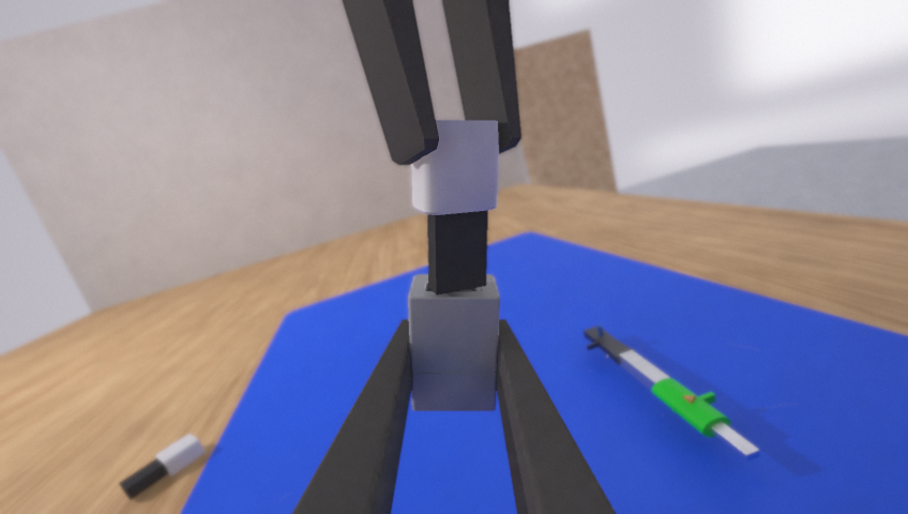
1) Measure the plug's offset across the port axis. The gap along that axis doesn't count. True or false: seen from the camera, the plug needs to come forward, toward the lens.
False
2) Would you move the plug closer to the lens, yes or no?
No
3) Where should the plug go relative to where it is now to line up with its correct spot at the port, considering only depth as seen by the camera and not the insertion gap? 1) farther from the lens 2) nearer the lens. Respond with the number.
1
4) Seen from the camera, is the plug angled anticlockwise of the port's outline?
Yes
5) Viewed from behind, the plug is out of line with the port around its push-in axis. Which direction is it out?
Counterclockwise
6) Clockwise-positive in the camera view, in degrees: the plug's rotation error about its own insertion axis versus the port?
-25.9°
